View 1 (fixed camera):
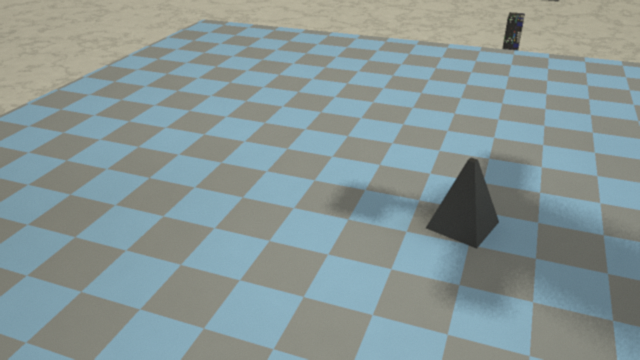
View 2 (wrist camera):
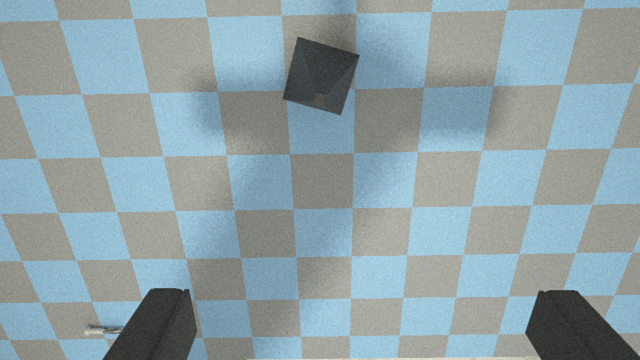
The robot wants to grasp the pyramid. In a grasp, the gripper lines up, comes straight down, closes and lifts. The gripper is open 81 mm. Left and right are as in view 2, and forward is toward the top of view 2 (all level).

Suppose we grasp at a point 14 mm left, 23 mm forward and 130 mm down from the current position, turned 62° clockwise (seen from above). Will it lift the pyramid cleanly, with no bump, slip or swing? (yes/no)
yes
